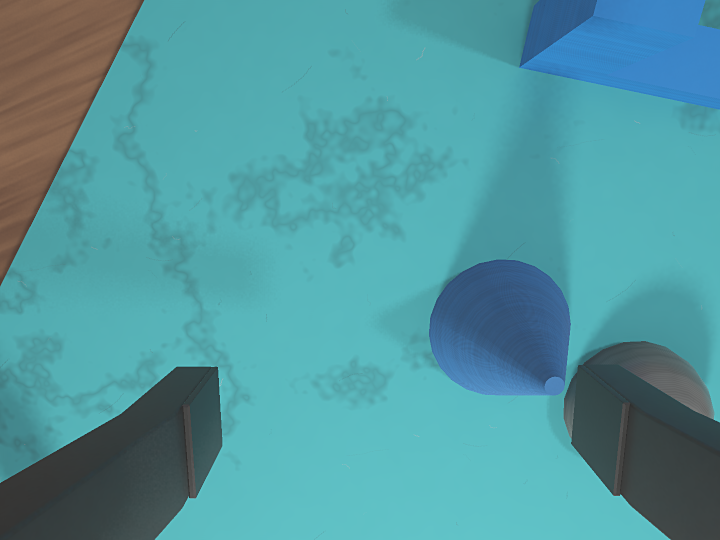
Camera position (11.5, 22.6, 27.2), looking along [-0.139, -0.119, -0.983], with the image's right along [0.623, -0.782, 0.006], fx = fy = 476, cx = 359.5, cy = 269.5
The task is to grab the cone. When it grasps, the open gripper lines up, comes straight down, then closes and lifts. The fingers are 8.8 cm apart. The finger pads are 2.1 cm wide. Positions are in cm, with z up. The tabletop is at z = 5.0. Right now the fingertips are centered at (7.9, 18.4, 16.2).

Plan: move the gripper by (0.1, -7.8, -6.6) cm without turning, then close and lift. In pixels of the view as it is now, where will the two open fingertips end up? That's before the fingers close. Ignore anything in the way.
(426, 441) and (643, 440)

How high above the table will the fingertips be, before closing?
4.6 cm

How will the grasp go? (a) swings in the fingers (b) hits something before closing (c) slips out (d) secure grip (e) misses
e

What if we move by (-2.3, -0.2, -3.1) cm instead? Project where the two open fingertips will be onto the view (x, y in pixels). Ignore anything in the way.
(211, 416) and (485, 415)

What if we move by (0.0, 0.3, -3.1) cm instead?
(239, 354) and (521, 353)
